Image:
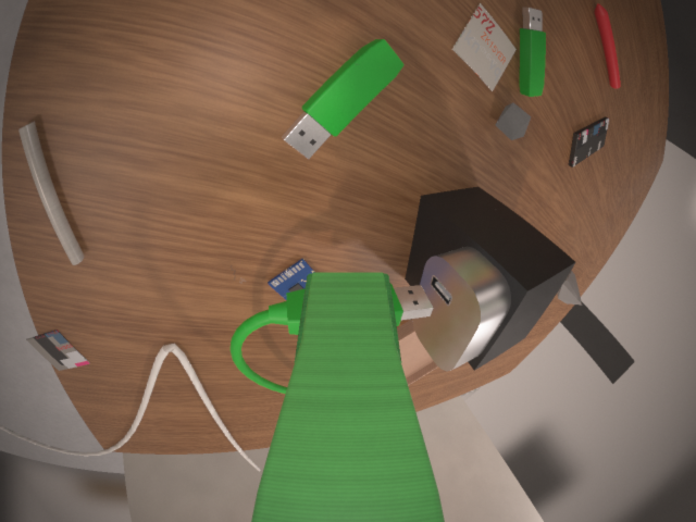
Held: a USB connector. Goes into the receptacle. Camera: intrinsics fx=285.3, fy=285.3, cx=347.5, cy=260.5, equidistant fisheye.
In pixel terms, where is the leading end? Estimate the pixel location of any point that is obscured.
[425, 300]
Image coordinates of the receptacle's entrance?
[441, 290]
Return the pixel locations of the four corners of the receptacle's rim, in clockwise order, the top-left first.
[433, 275], [451, 296], [448, 305], [431, 284]
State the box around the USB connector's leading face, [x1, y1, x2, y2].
[418, 284, 433, 316]
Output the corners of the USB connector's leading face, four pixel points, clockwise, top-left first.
[421, 284], [433, 307], [430, 316], [418, 293]
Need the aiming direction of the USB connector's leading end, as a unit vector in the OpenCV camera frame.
[0.98, -0.06, 0.19]
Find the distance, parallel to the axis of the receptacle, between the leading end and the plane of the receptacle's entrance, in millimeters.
11 mm
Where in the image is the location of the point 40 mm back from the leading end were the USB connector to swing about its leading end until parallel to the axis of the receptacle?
[320, 336]
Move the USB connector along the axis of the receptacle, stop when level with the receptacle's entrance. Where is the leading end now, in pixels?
[449, 291]
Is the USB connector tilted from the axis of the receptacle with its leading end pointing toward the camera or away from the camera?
toward
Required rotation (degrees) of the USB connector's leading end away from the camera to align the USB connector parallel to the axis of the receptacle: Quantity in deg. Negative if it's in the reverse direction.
3.5
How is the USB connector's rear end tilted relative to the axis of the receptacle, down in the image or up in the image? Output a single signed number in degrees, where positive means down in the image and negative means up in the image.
-12.4
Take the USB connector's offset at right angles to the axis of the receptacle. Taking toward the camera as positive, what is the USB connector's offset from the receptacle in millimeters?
6 mm
